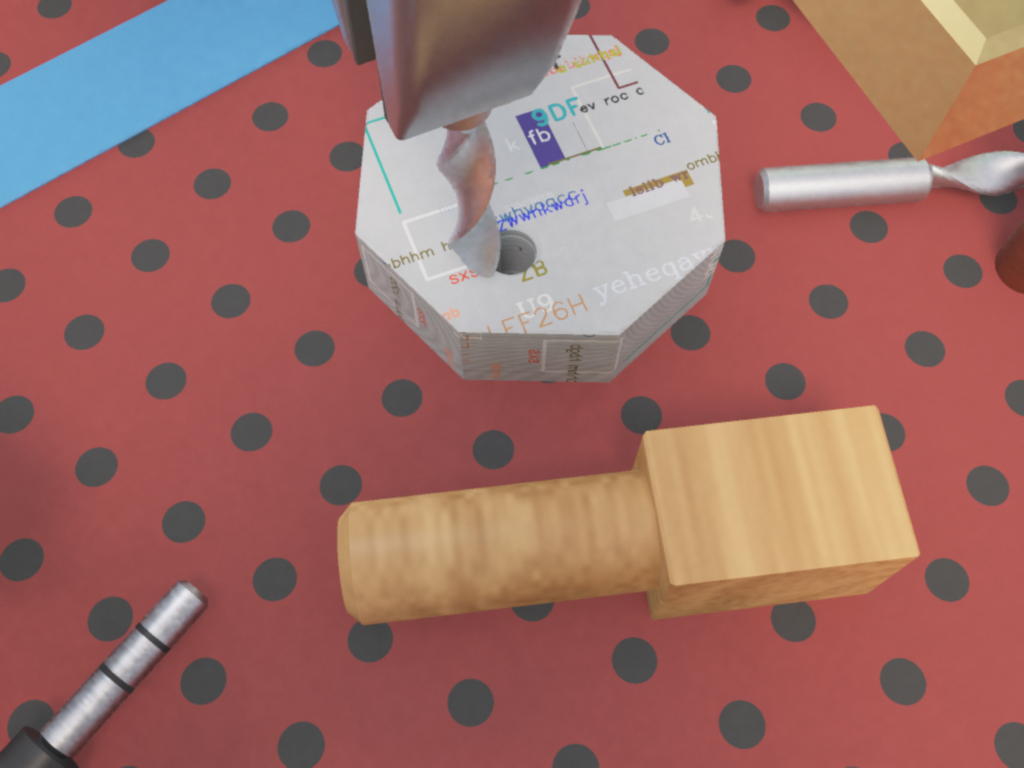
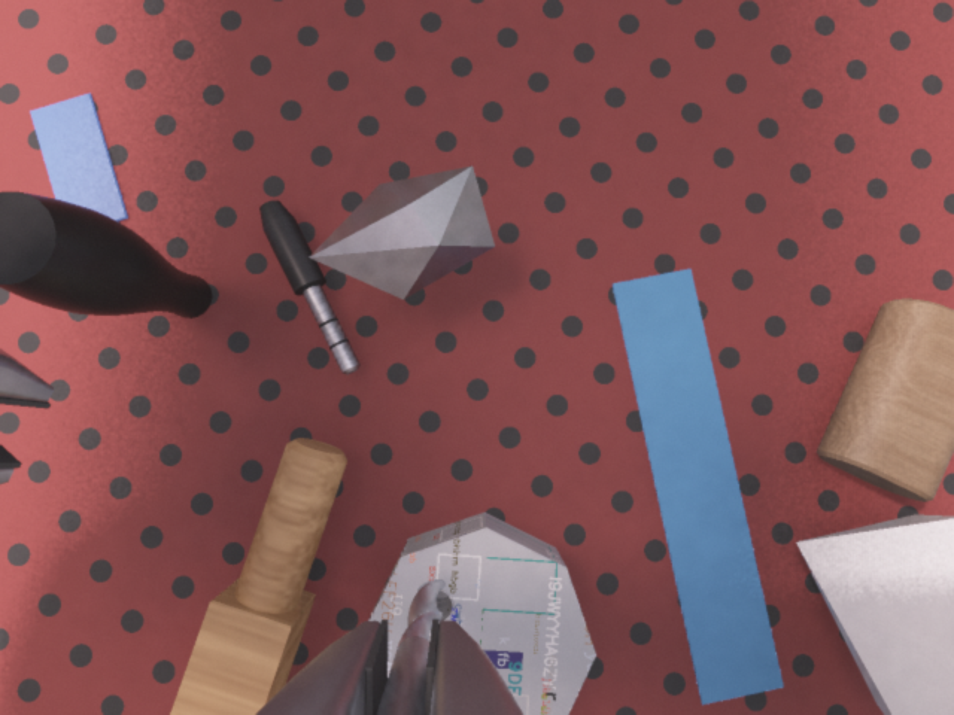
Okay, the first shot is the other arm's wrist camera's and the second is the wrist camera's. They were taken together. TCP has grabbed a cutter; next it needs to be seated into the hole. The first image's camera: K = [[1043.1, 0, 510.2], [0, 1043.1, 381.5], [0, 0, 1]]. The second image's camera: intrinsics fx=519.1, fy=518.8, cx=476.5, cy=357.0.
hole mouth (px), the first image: (510, 249)
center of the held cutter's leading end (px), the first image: (475, 260)
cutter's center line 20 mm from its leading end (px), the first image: (468, 190)
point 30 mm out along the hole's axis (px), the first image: (510, 135)
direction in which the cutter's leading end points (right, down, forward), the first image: [0.02, 0.39, 0.92]
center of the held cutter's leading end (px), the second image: (431, 587)
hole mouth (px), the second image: (436, 607)
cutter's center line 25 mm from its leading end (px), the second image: (422, 626)
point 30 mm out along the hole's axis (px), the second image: (428, 664)
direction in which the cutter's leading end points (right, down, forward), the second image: [-0.01, 0.08, 1.00]
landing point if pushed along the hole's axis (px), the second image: (432, 583)
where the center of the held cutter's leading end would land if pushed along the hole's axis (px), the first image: (476, 270)
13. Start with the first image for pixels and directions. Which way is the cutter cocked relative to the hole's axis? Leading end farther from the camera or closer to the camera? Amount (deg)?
1° farther
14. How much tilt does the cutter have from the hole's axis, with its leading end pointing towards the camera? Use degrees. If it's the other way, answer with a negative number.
-1
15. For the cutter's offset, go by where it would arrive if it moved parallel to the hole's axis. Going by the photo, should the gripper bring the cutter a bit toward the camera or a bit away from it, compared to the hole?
A bit away from the camera, 3.9 mm.
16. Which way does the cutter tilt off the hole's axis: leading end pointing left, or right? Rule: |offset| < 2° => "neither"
neither
